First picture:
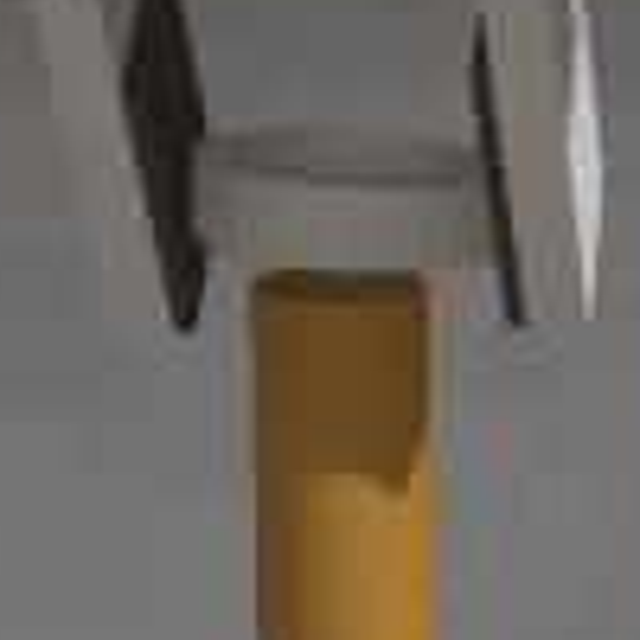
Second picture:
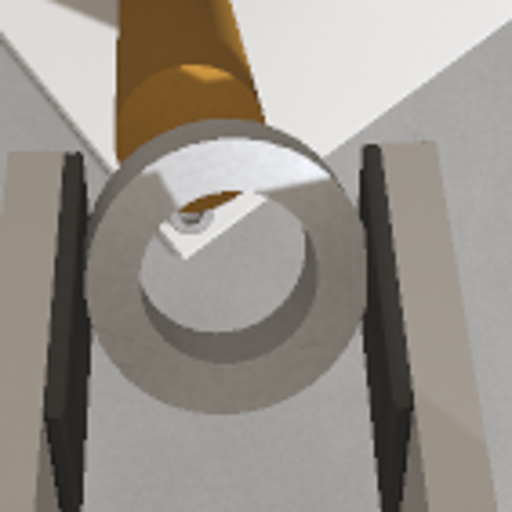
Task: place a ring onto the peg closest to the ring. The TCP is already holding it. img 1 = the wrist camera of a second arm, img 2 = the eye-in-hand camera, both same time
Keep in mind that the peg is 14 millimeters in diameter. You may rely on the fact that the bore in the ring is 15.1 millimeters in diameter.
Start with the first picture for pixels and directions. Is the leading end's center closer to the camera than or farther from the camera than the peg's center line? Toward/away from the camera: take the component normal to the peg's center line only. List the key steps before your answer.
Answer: The first picture: leading end at (348, 240), peg at (338, 283)
The second picture: leading end at (220, 250), peg at (191, 139)
Let g be the gap along the axis, d the offset away from the first picture's camera, and s the offset to the right in the first picture
s ≈ 0.8 mm
In the first picture it looks 3.3 mm out along the axis: 0.97 g + 0.23 d = 3.3
In the second picture it looks 10.0 mm out along the axis: 0.32 g - 0.95 d - 0.06 s = 10.0
Solving: g = 5.5 mm, d = -8.7 mm
Final answer: Closer

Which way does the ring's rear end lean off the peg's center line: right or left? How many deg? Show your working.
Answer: Leading end at (348, 240)
10 mm back along its center line: (355, 109)
If it were straight, that would be at (346, 109)
The difference has a component of 8.3 px right
At about 13.21 px/mm, that's 8.3 / 13.21 = 0.6 mm
Its rear end leans asin(0.6 / 10) = 3° that way, so its leading end points left
Final answer: Right, 3°
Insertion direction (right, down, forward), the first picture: [0.00, 0.94, 0.35]
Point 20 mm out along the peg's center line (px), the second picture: (201, 222)
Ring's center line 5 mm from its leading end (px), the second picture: (227, 272)
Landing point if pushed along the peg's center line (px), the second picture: (217, 227)
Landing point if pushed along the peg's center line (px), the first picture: (349, 309)
